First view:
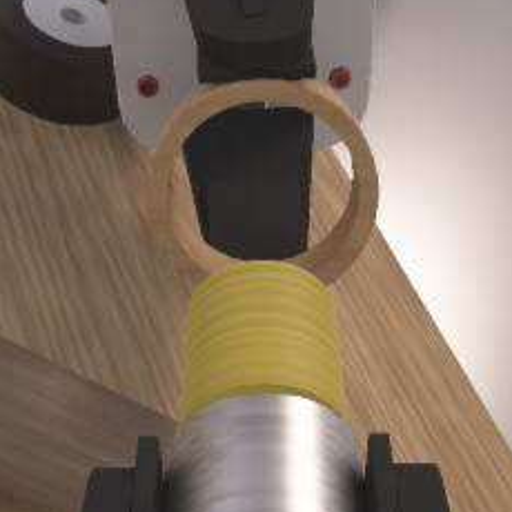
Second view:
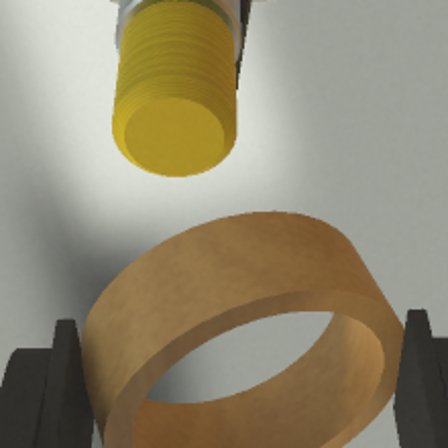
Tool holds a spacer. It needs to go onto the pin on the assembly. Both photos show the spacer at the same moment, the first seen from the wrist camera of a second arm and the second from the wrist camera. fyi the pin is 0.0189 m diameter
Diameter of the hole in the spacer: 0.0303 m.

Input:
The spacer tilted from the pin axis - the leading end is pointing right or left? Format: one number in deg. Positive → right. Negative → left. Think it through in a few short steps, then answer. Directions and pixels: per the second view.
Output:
Leading end at (225, 323)
10 mm back along its center line: (253, 386)
If it were straight, that would be at (226, 391)
The difference has a component of 27.0 px right
At about 8.7 px/mm, that's 27.0 / 8.7 = 3.1 mm
Its rear end leans asin(3.1 / 10) = 18° that way, so its leading end points left
Final answer: -18
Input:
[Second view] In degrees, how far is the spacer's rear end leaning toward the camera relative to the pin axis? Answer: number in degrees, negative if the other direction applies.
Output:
1
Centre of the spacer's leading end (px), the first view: (263, 198)
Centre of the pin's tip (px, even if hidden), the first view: (261, 309)
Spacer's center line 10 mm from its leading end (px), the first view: (262, 181)
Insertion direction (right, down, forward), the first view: [0.00, 0.68, -0.73]
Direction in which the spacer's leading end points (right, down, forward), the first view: [-0.01, 0.42, -0.91]
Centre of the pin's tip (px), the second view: (174, 138)
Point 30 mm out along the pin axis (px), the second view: (167, 289)
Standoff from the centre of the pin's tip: 35.3 mm
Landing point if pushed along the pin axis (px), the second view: (222, 139)
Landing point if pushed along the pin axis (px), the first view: (266, 351)
